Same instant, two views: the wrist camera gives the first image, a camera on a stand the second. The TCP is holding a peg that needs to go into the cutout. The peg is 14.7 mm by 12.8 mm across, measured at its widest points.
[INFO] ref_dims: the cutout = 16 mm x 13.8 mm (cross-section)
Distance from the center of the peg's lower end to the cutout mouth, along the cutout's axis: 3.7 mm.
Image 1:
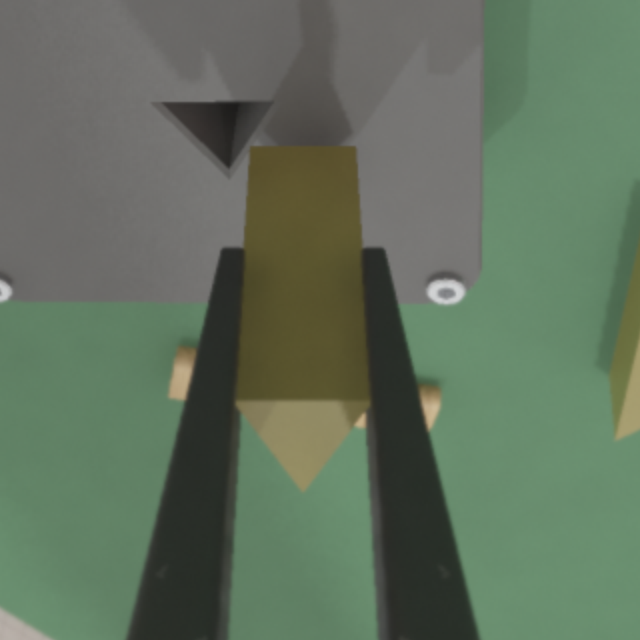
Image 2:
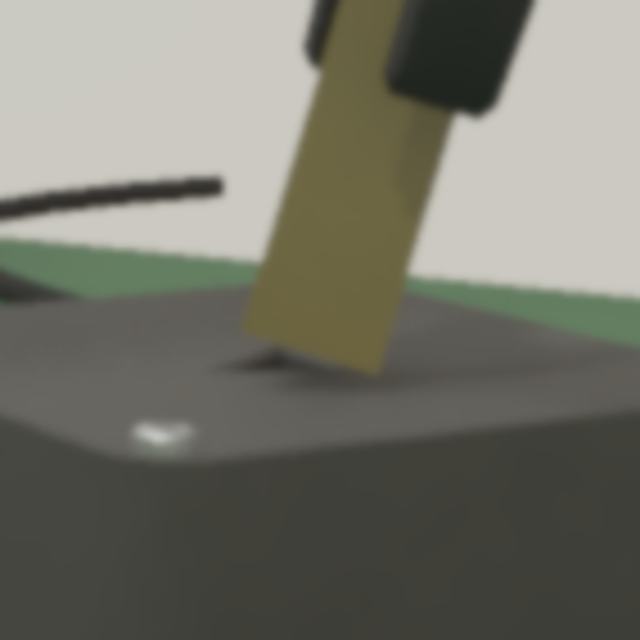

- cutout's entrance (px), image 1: [220, 128]
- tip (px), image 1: [303, 172]
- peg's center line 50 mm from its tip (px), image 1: [303, 407]
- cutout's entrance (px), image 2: [287, 362]
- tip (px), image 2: [307, 349]
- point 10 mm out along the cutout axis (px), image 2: [288, 270]
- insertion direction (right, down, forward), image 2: [0.00, 1.00, 0.02]
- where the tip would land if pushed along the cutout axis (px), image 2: [307, 384]
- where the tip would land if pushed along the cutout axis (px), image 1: [304, 153]
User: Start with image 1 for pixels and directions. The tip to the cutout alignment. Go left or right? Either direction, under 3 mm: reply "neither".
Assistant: left
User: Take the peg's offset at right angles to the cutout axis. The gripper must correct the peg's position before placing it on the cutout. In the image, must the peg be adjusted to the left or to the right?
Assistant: To the left
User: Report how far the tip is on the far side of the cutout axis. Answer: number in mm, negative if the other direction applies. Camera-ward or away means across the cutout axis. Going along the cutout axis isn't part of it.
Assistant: 2.9
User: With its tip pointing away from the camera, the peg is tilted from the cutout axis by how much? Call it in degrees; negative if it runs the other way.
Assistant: 17
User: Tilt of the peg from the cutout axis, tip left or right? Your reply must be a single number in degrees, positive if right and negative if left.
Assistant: -2
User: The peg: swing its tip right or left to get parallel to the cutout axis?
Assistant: right
